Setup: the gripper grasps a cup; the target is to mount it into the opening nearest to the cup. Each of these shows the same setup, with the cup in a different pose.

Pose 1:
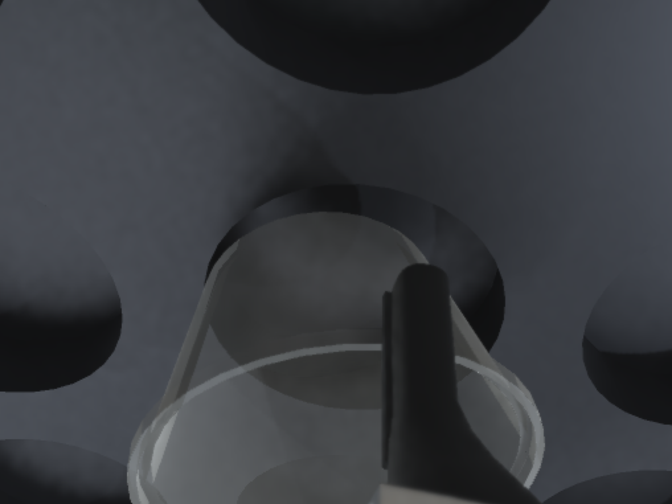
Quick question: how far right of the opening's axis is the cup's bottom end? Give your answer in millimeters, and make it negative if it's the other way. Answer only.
-5.0

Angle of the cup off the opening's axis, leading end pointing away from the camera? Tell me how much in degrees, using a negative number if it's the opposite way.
-3

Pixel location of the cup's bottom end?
(320, 302)

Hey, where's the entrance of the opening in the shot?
(354, 311)

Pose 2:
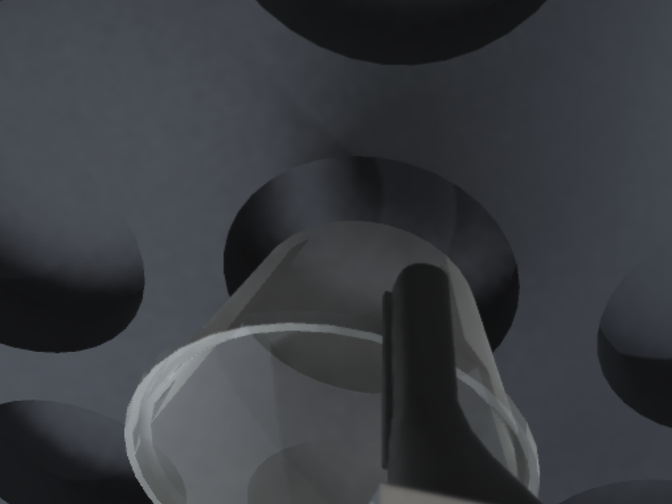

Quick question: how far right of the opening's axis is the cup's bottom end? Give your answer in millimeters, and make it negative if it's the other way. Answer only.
0.0

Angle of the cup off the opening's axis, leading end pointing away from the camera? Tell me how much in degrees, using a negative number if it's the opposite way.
0

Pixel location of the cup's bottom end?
(364, 315)

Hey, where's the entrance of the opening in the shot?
(369, 289)

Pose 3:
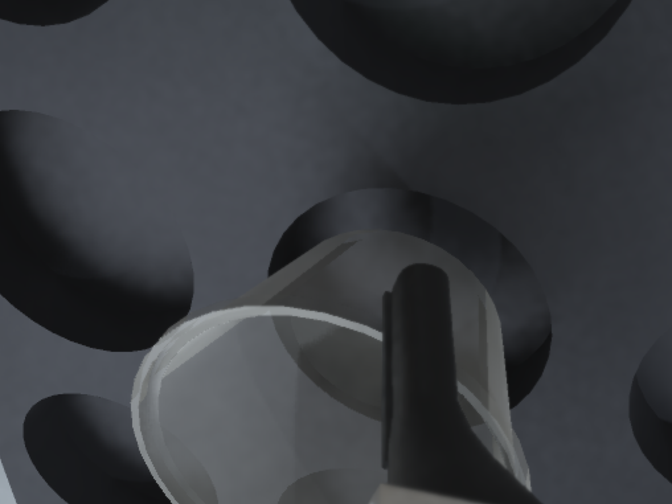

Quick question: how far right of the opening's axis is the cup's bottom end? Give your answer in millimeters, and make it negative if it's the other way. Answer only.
-1.3

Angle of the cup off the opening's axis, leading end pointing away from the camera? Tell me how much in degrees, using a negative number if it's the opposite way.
0

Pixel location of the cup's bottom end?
(391, 328)

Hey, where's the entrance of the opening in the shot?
(403, 322)

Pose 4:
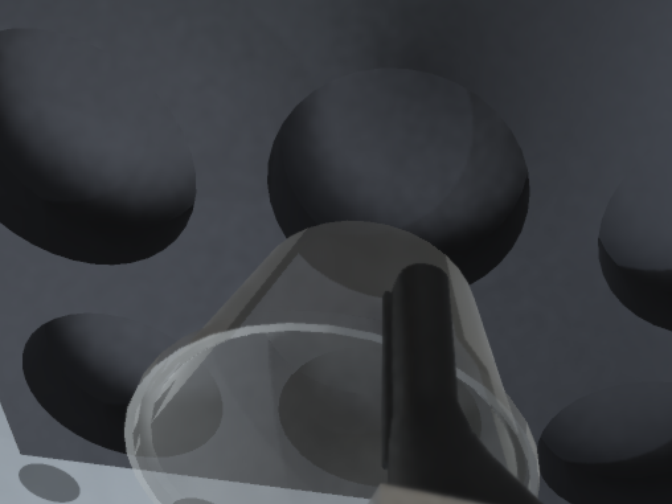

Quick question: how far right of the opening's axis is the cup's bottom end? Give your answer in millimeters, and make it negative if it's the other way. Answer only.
-1.3

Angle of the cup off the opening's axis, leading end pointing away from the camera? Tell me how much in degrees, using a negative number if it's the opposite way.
-1

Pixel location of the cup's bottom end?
(364, 315)

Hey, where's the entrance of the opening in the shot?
(396, 196)

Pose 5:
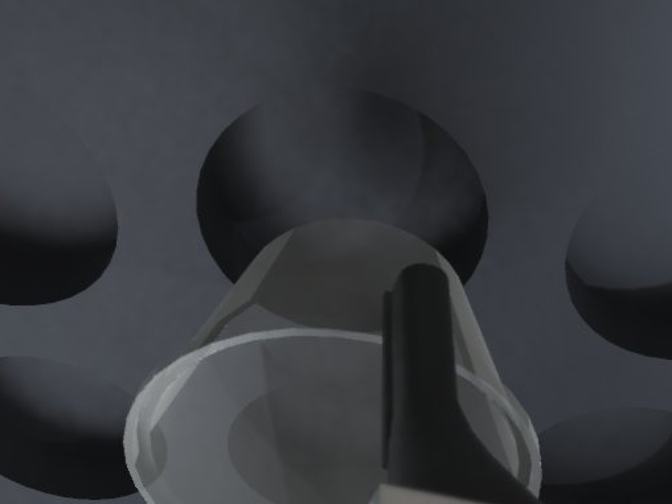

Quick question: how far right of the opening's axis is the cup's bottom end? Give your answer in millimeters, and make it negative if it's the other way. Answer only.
+3.7

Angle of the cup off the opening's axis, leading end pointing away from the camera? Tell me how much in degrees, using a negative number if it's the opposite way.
0

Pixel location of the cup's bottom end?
(354, 312)

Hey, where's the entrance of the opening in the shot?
(341, 225)

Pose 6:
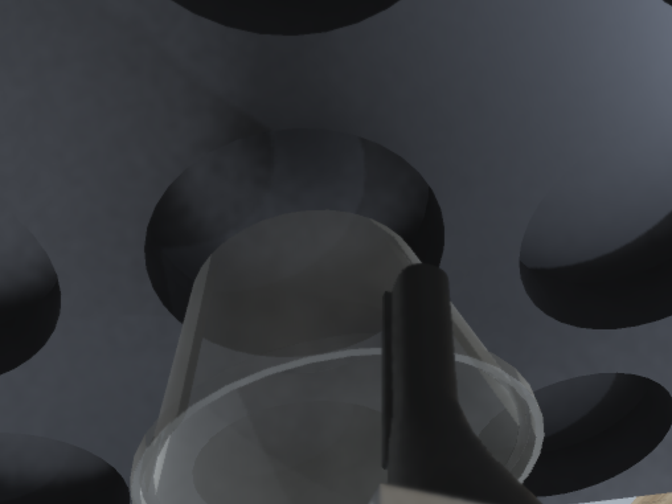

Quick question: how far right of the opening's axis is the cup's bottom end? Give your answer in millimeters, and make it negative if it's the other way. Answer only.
+0.4

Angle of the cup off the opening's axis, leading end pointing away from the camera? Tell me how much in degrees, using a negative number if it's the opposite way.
-2

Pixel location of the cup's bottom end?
(308, 299)

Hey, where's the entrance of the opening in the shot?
(299, 258)

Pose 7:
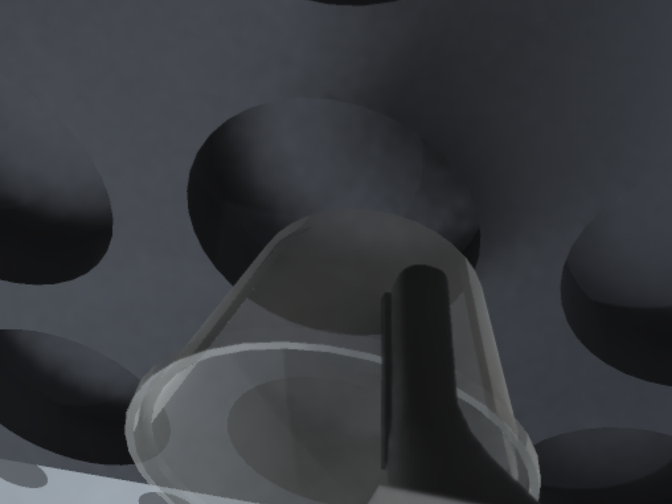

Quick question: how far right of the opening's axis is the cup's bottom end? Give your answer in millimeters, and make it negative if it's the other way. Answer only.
+7.9

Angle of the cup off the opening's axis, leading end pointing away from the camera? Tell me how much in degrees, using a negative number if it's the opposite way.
0

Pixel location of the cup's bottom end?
(369, 299)

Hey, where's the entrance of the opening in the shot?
(332, 232)

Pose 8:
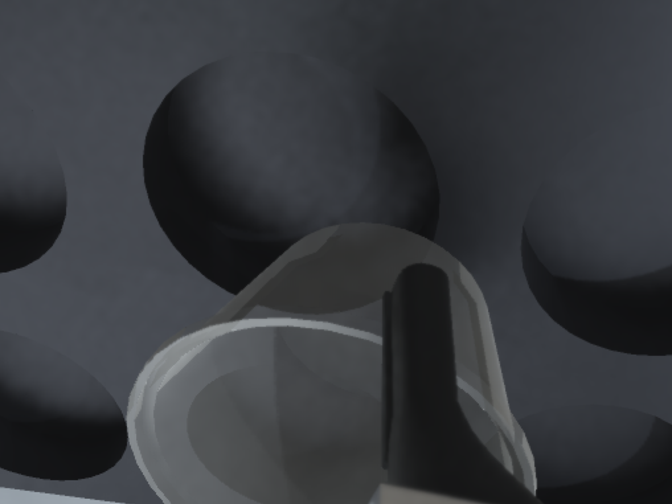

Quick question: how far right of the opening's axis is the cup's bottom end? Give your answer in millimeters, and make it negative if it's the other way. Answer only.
+16.6

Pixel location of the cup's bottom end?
(377, 319)

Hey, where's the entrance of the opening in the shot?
(290, 199)
